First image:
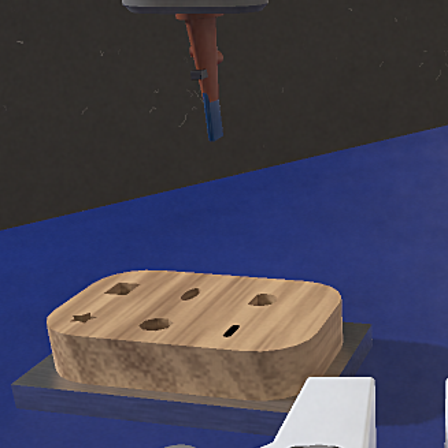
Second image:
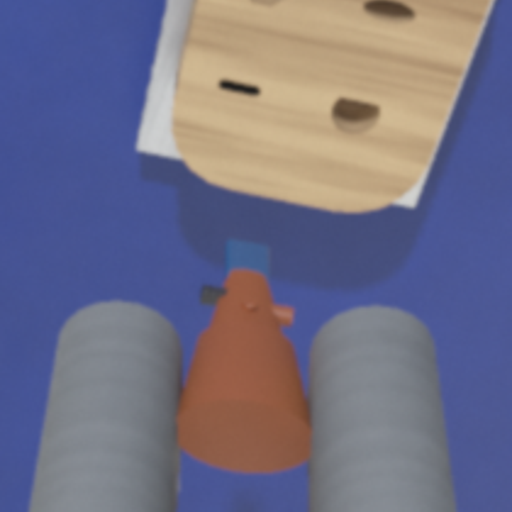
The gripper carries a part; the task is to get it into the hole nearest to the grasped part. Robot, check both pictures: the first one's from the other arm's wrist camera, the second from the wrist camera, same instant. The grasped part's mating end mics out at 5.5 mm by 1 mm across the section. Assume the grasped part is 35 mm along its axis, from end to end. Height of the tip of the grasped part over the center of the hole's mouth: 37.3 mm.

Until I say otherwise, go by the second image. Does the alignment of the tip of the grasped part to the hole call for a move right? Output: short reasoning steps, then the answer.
Leading end at [247, 245], hole at [239, 87]
Gap along the axis ≈ 37.3 mm
Pushed straight in, it lands at [251, 91]
Its miss has a component of 11.6 px right
Scale that way ≈ 7.03 px/mm
Offset = 11.6 / 7.03 = 1.7 mm
Final answer: no

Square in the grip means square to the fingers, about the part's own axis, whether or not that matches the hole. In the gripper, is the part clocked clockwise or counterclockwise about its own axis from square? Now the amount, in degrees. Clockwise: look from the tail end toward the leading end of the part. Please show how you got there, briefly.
Across its leading end, its midline runs from [226, 241] to [269, 249]
Square in the fingers, that would run from [226, 245] to [269, 245]
So it's rolled about 11° clockwise
Final answer: clockwise, 11°

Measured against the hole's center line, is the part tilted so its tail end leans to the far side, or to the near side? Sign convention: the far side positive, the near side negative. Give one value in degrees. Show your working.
If it were straight, the part would be seen about 36° from end-on
It's seen about 34° from end-on
Its tail end leans 36 - 34 = 2° to the near side, so its leading end points to the far side
Final answer: -2
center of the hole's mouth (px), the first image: [231, 330]
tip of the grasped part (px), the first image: [216, 138]
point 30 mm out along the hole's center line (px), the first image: [216, 180]
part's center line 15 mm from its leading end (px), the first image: [204, 50]
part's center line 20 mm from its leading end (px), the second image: [246, 345]
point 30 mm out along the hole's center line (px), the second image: [235, 208]
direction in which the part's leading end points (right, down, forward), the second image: [0.02, -0.65, 0.76]
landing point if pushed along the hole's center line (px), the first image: [235, 327]

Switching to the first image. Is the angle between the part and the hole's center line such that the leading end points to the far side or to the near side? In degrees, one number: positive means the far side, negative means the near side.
0
